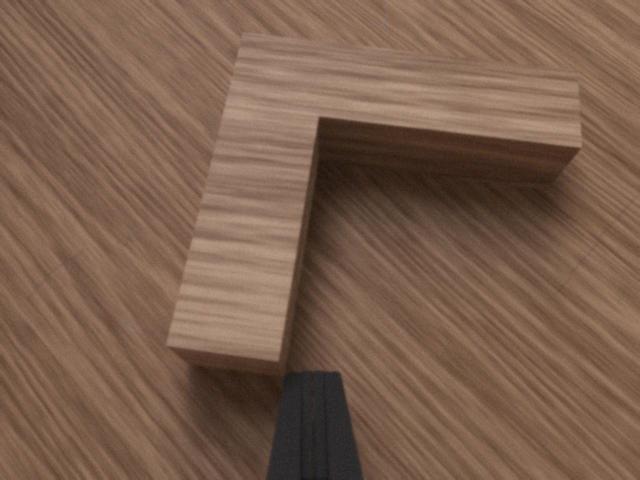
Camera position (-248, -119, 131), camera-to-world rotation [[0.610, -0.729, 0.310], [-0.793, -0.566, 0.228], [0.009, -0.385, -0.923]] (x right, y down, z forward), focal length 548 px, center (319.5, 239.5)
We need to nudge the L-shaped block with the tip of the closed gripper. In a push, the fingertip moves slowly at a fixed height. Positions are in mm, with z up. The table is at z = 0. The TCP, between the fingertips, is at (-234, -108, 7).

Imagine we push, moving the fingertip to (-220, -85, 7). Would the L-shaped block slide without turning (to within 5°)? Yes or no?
No
